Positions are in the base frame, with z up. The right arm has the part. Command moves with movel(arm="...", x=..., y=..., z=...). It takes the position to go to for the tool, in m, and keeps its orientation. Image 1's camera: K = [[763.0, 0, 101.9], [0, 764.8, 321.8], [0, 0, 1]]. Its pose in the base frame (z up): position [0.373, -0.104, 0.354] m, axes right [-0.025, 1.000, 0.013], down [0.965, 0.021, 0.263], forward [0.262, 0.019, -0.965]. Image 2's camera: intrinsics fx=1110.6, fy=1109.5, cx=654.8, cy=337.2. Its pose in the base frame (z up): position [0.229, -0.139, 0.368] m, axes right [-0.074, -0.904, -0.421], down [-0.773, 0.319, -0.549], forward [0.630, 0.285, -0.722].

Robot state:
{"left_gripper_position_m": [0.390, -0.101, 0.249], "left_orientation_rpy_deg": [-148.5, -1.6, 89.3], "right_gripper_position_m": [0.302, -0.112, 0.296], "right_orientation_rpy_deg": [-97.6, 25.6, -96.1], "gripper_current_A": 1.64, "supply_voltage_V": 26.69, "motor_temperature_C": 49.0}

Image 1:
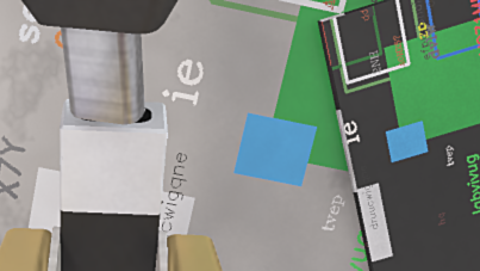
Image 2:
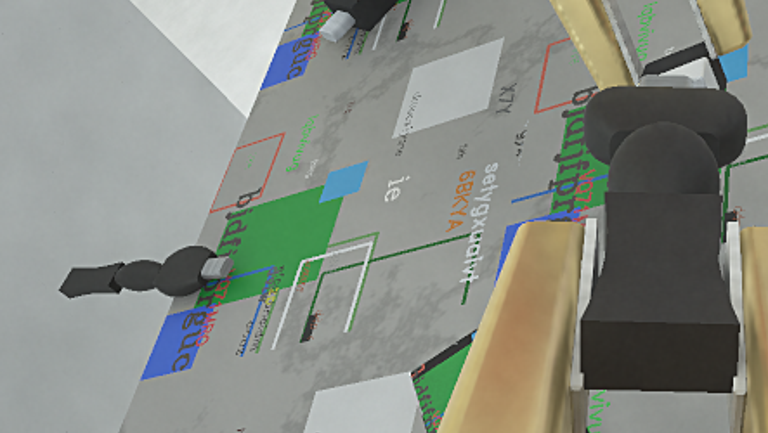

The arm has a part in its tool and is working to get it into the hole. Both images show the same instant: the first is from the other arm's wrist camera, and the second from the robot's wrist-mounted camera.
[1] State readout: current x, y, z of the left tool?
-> [0.390, -0.101, 0.249]
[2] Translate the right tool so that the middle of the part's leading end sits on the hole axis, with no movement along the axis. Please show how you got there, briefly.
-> Now at [0.302, -0.112, 0.296]
Move by [-0.002, 0.001, -0.005]
x: 0.302 - 0.002 = 0.300
y: -0.112 + 0.001 = -0.111
z: 0.296 - 0.005 = 0.291
=> movel(arm="right", x=0.300, y=-0.111, z=0.291)
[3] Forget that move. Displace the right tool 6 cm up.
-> movel(arm="right", x=0.302, y=-0.112, z=0.356)
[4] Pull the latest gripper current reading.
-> 1.64 A
